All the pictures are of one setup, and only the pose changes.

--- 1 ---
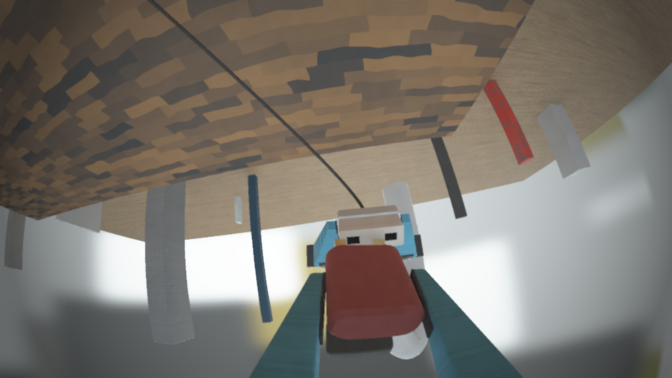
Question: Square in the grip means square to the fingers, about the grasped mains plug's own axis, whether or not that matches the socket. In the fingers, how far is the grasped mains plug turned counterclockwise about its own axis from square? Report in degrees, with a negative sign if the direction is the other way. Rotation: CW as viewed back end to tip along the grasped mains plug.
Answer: -4
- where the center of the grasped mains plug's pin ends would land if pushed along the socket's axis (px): (358, 240)

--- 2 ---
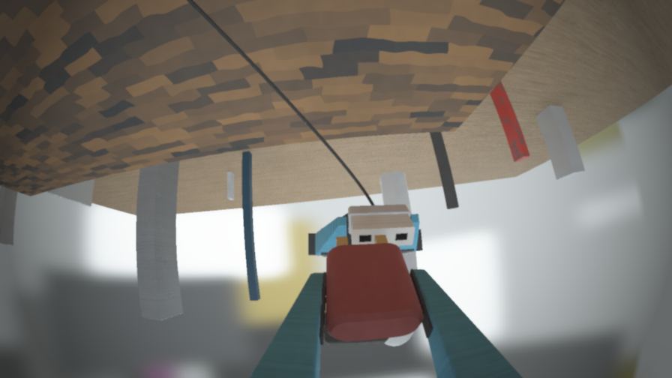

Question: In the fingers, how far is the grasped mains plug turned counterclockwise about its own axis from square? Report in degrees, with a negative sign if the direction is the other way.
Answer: 0

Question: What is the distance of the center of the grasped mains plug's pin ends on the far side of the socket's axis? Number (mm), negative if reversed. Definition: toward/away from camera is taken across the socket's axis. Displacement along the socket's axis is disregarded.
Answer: -6
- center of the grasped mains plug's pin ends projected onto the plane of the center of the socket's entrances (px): (360, 234)

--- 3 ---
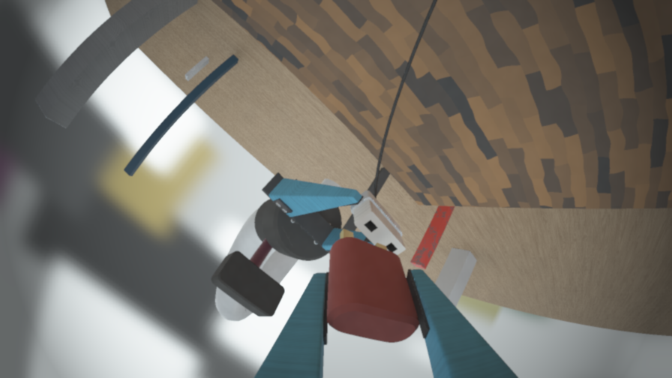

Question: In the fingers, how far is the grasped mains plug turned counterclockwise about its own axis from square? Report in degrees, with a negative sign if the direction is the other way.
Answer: -27

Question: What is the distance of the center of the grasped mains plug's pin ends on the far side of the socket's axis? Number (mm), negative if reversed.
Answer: -7
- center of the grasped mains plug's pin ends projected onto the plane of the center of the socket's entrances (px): (362, 232)

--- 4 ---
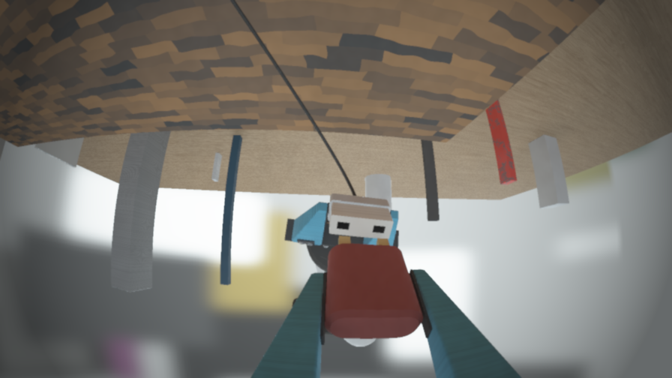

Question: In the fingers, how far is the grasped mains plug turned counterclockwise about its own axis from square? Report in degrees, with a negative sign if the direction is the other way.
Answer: -6

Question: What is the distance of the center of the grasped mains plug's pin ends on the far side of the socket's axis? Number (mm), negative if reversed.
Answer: 2
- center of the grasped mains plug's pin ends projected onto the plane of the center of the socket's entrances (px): (361, 230)

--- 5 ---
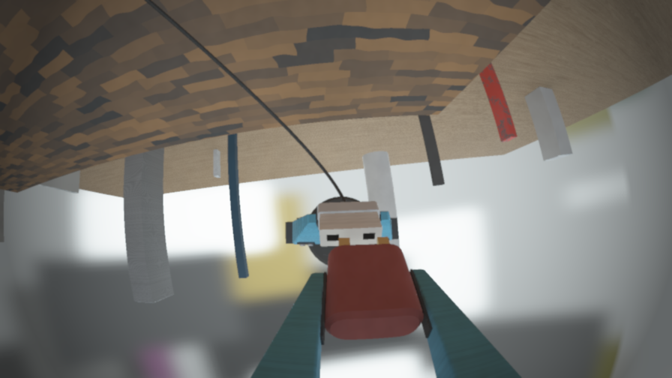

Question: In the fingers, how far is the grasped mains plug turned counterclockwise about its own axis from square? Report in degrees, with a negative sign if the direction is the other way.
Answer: 0

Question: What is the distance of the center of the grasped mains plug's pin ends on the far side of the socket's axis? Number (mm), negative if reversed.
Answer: -3
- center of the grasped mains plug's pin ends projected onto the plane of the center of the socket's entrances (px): (361, 231)

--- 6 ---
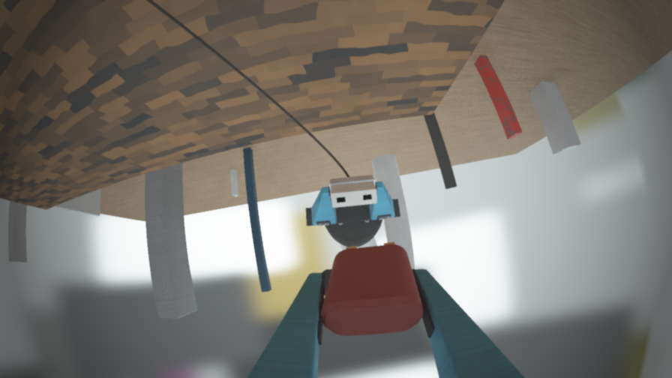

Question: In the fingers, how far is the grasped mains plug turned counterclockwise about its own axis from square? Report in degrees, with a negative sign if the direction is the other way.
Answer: 8

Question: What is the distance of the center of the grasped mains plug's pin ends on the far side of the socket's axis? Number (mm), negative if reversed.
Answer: -4
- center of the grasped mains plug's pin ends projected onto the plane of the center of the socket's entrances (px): (359, 193)

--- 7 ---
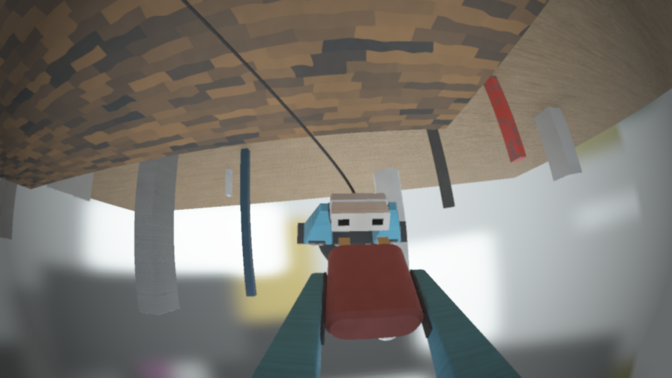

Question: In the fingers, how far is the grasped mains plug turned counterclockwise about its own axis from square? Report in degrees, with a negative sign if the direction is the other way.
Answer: 0

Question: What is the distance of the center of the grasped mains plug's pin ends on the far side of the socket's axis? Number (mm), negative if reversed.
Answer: 0
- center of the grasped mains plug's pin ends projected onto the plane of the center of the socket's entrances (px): (360, 222)

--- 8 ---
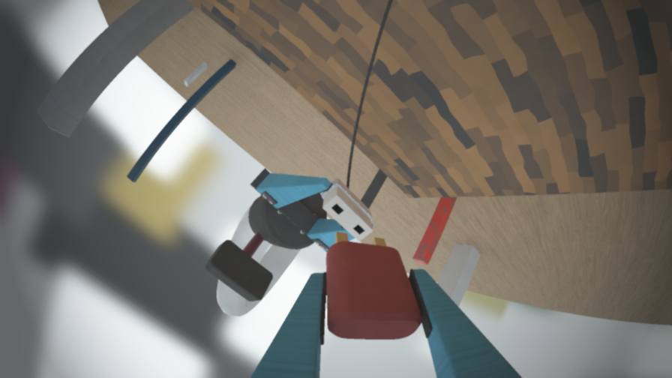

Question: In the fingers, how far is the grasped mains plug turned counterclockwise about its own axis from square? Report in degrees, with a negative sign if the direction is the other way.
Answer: -14

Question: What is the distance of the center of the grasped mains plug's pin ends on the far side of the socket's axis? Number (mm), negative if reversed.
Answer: -5
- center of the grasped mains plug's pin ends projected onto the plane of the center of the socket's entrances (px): (356, 213)
